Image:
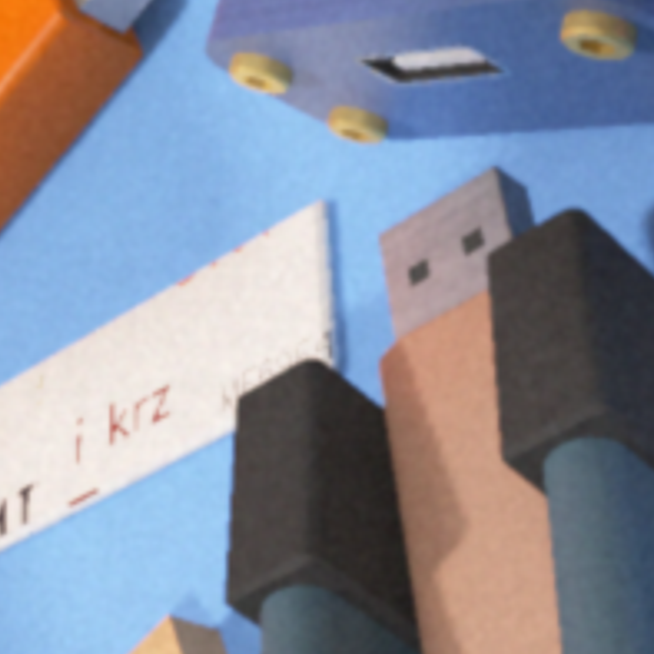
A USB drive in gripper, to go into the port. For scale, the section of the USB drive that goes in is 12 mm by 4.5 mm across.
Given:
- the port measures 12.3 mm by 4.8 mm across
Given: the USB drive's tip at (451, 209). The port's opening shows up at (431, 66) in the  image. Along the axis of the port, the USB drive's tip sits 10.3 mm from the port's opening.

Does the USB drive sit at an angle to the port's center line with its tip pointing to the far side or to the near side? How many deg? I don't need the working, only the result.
24° to the far side
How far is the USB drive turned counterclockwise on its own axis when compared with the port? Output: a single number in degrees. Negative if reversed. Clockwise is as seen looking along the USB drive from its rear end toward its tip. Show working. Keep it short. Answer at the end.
Across its tip, its midline runs from (392, 244) to (512, 174)
Matched to the port, that would run from (396, 246) to (508, 171)
So it's rolled about 5° clockwise
So: -5
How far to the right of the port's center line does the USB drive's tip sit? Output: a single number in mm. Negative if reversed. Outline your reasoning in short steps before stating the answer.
Tip at (451, 209), port at (431, 66)
Gap along the axis ≈ 10.3 mm
Pushed straight in, it lands at (479, 90)
Its miss has a component of 52.6 px right
Scale that way ≈ 12.46 px/mm
Offset = 52.6 / 12.46 = 4.2 mm
So: 4.2
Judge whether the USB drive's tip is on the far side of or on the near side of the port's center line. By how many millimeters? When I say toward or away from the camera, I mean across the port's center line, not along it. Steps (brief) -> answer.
Tip at (451, 209), port at (431, 66)
Gap along the axis ≈ 10.3 mm
Pushed straight in, it lands at (479, 90)
Its miss has a component of 12.3 px to the far side
Scale that way ≈ 4.03 px/mm
Offset = 12.3 / 4.03 = 3.1 mm
So: 3.1 mm to the far side
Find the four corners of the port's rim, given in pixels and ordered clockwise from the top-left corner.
(358, 60), (467, 47), (507, 72), (398, 82)
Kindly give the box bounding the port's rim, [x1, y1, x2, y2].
[358, 47, 507, 82]
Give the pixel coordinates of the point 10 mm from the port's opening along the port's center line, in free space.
(402, 183)
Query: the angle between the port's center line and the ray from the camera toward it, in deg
71
